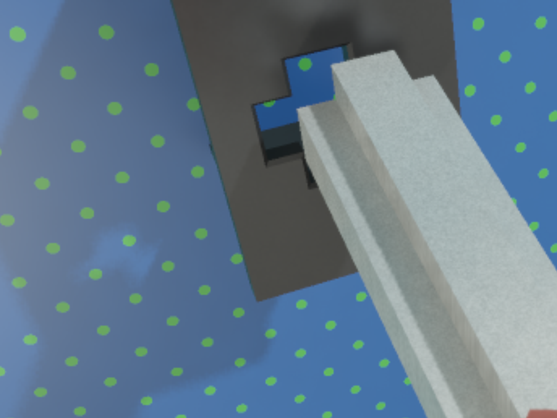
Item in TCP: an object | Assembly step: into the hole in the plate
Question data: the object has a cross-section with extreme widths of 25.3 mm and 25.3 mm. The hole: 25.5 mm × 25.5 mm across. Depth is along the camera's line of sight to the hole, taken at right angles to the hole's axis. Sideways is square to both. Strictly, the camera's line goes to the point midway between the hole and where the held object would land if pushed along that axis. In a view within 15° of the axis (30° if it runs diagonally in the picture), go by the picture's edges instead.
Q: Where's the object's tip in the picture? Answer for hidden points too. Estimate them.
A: [367, 113]

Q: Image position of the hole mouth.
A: [329, 118]

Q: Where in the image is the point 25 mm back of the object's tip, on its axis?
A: [414, 201]

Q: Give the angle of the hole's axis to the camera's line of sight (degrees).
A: 30

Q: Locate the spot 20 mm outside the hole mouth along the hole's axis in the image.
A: [362, 170]

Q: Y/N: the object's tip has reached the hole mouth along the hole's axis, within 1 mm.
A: no

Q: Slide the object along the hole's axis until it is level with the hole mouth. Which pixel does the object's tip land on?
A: [355, 96]

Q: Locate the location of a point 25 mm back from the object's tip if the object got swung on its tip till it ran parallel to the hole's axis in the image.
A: [414, 181]

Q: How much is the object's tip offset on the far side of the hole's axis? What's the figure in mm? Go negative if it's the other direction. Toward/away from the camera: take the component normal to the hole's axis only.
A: -0.8

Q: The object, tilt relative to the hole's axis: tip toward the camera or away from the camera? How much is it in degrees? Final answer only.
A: 9° toward

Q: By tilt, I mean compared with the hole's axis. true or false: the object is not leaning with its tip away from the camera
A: true

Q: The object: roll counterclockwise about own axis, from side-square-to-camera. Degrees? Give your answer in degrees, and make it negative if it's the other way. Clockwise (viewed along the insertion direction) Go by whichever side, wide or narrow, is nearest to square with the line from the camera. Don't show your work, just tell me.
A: -18
